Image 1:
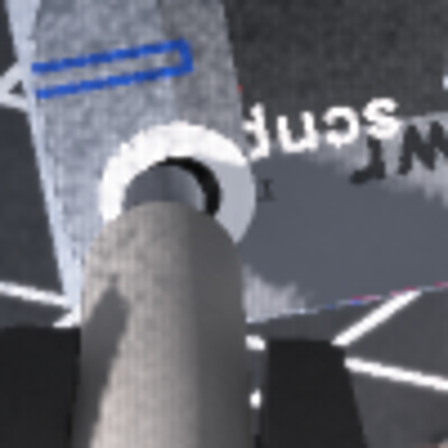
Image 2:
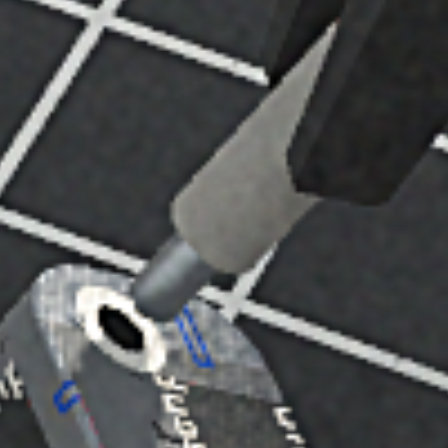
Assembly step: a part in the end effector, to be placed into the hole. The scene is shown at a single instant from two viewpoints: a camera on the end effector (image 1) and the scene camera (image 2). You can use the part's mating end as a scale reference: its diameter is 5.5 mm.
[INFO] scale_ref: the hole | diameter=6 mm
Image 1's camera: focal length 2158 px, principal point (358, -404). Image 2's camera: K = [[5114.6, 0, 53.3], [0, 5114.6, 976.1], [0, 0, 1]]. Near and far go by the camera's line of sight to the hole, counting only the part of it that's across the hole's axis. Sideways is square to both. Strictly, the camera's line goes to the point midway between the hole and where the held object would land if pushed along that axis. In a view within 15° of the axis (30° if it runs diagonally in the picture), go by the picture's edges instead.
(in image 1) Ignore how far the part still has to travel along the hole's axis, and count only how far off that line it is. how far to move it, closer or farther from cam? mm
farther, 1.2 mm
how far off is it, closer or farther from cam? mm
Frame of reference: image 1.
closer, 1.2 mm
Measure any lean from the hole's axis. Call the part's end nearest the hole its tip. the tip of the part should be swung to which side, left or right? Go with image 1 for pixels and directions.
right
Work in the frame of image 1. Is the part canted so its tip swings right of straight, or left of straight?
Left
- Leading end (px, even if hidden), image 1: (163, 197)
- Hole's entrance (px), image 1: (177, 196)
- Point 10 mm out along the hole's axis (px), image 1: (172, 265)
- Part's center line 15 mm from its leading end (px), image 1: (162, 307)
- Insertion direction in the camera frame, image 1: [-0.05, -0.17, 0.98]
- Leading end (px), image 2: (146, 307)
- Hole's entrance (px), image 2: (120, 329)
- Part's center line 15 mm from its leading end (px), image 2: (239, 206)
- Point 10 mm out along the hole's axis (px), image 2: (181, 260)
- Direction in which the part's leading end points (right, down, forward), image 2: [-0.57, 0.55, 0.61]
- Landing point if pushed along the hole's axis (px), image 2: (129, 326)
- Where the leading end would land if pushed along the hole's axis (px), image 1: (164, 179)
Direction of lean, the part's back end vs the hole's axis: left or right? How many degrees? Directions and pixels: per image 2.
1 degree right
